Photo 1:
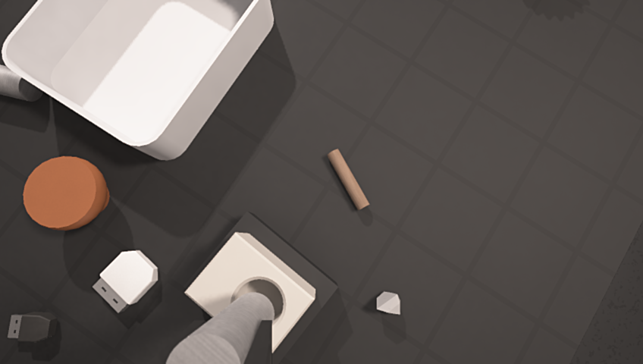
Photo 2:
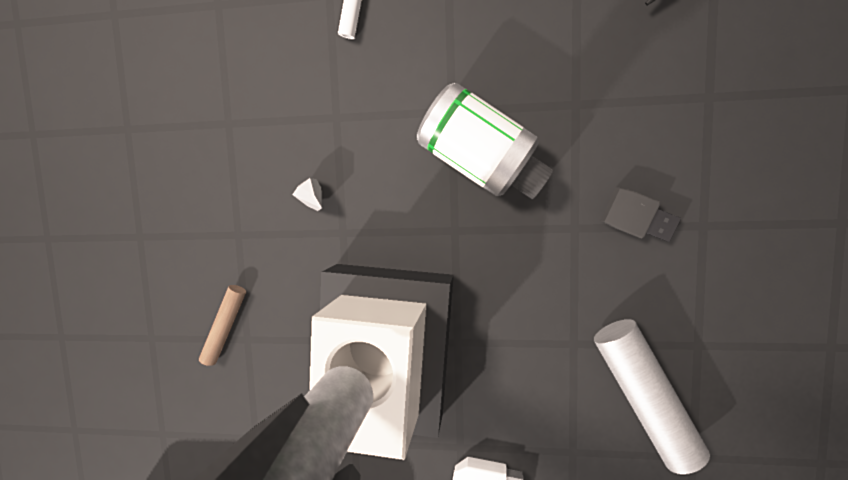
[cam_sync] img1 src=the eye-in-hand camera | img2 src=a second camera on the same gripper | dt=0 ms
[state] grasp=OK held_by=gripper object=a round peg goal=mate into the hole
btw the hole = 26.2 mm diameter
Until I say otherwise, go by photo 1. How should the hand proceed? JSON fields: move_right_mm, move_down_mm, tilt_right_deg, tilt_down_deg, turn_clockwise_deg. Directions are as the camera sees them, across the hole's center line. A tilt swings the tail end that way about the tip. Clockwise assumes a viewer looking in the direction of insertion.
{"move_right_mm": -0.8, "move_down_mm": -0.9, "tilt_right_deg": 0, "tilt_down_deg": 0, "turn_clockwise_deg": 0}
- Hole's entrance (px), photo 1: (258, 305)
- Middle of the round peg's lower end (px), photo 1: (252, 314)
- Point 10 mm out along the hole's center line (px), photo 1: (254, 308)
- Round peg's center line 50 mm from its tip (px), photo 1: (223, 348)
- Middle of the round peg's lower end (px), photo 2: (345, 394)
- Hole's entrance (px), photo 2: (360, 374)
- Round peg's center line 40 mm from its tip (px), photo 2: (299, 459)
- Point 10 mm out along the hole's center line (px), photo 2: (352, 385)
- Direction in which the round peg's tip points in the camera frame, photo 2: [0.13, -0.13, 0.98]
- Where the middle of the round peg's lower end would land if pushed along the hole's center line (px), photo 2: (360, 371)
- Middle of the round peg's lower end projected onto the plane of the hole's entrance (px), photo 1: (259, 306)
